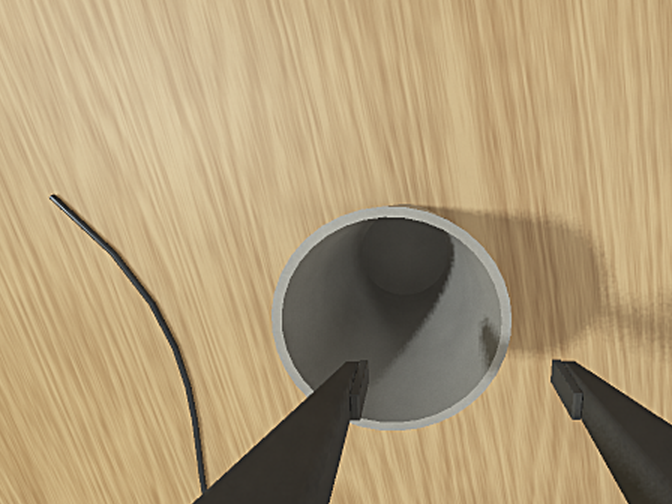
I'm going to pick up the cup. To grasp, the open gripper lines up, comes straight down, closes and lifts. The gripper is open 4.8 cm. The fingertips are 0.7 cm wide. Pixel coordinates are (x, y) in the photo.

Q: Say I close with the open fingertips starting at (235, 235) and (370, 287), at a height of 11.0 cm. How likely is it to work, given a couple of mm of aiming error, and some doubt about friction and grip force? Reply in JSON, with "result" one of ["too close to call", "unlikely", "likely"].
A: {"result": "too close to call"}
